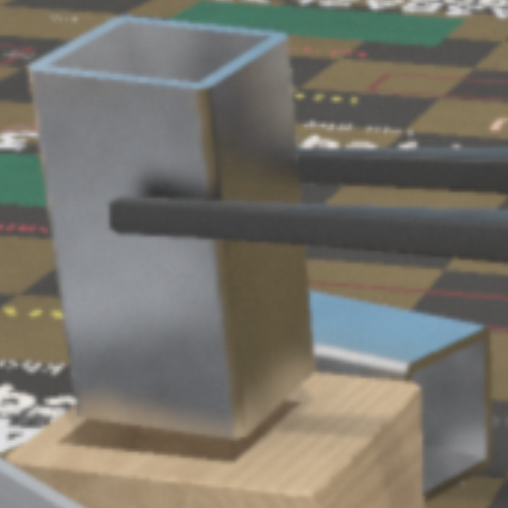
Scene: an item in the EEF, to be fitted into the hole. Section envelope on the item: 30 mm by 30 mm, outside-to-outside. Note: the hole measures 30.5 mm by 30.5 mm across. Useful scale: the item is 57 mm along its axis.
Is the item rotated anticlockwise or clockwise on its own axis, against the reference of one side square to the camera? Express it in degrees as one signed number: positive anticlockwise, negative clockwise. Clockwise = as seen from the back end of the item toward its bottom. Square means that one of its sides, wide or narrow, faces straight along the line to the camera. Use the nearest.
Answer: -29
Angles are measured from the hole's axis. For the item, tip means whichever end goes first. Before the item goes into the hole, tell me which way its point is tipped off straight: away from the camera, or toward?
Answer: Away
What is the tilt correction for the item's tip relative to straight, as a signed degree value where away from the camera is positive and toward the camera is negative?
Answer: -5°
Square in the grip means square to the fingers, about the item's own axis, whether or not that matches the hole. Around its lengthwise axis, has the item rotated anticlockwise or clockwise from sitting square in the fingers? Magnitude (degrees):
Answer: 18° clockwise
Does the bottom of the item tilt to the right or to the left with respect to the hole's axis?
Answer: right
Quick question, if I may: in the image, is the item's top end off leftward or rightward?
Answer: It is off 2° leftward.
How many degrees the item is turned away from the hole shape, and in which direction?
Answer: 4° clockwise
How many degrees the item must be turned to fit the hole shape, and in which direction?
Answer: 4° counterclockwise
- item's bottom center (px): (198, 391)
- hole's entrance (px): (181, 422)
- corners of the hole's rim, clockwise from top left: (55, 443), (133, 384), (301, 402), (234, 462)
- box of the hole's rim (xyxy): [55, 384, 301, 462]
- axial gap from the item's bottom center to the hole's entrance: 6 mm
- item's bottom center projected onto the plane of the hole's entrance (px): (200, 423)
